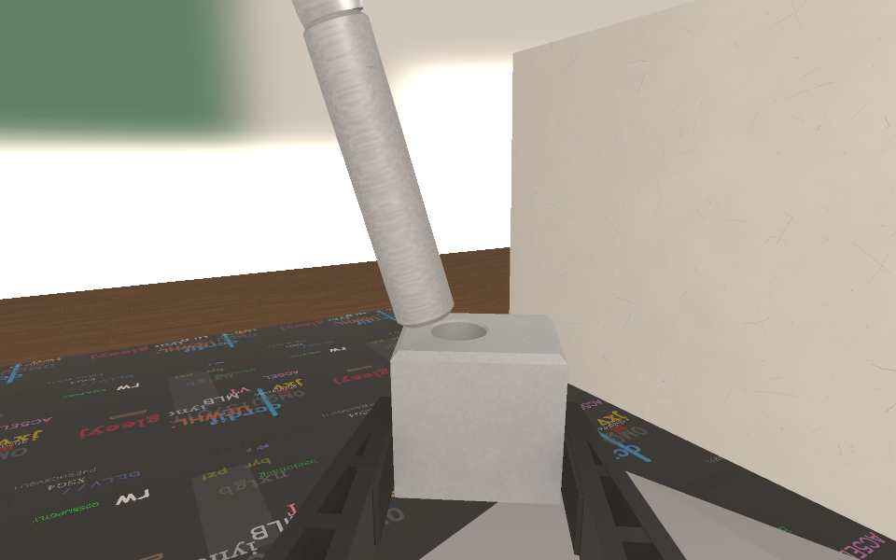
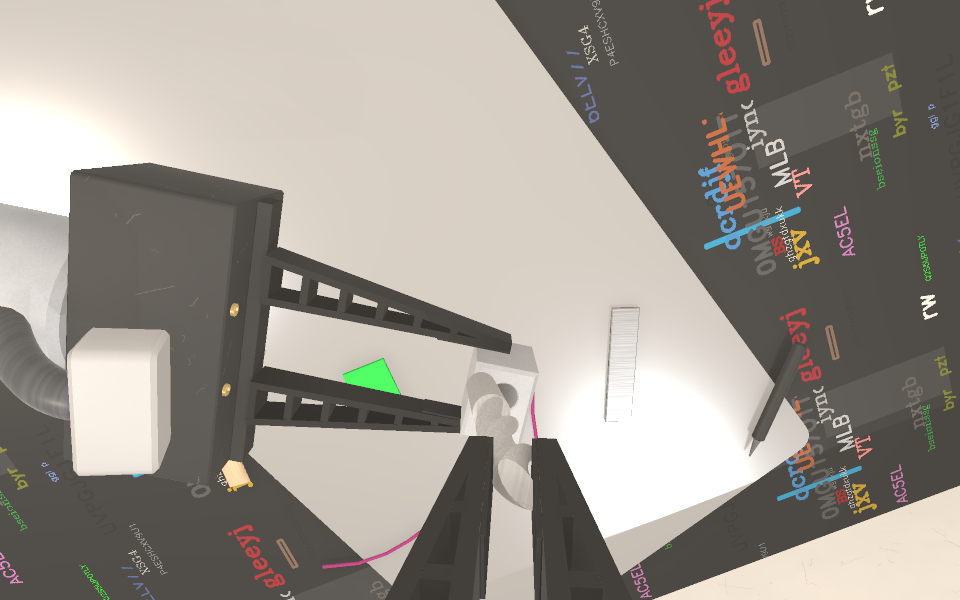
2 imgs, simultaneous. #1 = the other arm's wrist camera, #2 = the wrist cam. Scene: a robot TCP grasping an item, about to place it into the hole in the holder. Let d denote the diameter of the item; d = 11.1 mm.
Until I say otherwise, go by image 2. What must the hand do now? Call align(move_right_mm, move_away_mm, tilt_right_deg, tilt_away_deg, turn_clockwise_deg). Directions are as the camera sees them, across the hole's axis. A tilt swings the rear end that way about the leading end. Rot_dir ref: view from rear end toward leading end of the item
align(8.2, 8.0, -4, 15, 0)
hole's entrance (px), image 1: [458, 329]
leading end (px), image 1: [427, 317]
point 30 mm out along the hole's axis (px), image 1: [458, 182]
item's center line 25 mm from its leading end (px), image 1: [386, 187]
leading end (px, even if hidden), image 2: [480, 386]
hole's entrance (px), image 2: [503, 397]
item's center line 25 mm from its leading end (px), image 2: [485, 397]
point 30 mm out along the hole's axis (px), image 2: [507, 435]
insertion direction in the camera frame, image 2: [0.01, -0.27, 0.96]
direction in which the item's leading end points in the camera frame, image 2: [-0.04, 0.00, 1.00]
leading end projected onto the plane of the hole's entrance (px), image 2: [480, 379]
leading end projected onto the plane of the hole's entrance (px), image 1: [427, 347]
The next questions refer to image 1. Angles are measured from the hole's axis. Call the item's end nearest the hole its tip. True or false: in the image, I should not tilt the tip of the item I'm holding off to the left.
False
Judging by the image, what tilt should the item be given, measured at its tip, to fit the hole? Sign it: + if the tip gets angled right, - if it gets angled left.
-16°
